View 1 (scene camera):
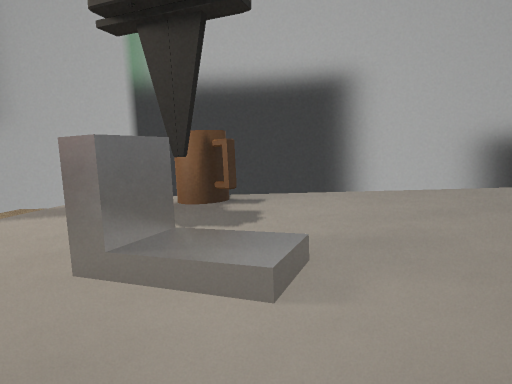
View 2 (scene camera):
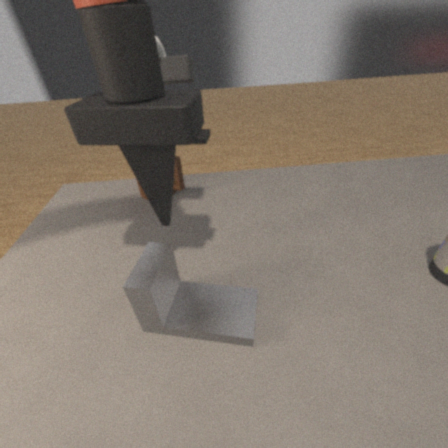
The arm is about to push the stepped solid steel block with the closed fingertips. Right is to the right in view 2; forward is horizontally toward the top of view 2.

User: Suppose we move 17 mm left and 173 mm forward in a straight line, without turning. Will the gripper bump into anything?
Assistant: Yes.
